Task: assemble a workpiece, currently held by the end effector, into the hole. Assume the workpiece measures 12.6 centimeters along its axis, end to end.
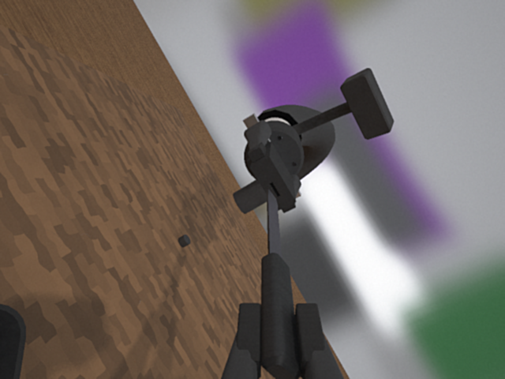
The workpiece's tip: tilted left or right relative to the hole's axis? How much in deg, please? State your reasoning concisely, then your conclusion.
Tip at (271, 193)
50 mm back along its center line: (274, 236)
If it were straight, that would be at (270, 228)
The difference has a component of 4.2 px right
At about 1.7 px/mm, that's 4.2 / 1.7 = 2.5 mm
Its rear end leans asin(2.5 / 50) = 3° that way, so its tip points left
=> left, 3°

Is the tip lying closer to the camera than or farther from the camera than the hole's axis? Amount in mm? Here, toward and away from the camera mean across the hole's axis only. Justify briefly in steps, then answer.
Tip at (271, 193), hole at (274, 189)
Gap along the axis ≈ 27.1 mm
Pushed straight in, it lands at (272, 180)
Its miss has a component of 9.2 px closer to the camera
Scale that way ≈ 1.09 px/mm
Offset = 9.2 / 1.09 = 8.4 mm
=> closer, 8.4 mm

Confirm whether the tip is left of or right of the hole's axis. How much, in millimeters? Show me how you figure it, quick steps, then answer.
Tip at (271, 193), hole at (274, 189)
Gap along the axis ≈ 27.1 mm
Pushed straight in, it lands at (272, 180)
Its miss has a component of 2.7 px left
Scale that way ≈ 1.19 px/mm
Offset = 2.7 / 1.19 = 2.3 mm
=> left, 2.3 mm

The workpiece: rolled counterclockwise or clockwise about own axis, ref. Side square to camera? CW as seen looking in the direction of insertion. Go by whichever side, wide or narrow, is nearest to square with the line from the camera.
counterclockwise

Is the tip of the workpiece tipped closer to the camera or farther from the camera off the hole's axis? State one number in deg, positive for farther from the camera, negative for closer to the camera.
-6

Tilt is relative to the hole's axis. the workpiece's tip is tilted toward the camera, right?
yes

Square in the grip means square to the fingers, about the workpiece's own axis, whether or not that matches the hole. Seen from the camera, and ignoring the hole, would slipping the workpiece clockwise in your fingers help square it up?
Yes

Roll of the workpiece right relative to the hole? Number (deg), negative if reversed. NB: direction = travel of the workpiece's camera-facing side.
-3
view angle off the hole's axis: 23°
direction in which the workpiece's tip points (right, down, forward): [0.03, -0.49, 0.87]
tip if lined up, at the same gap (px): (274, 203)
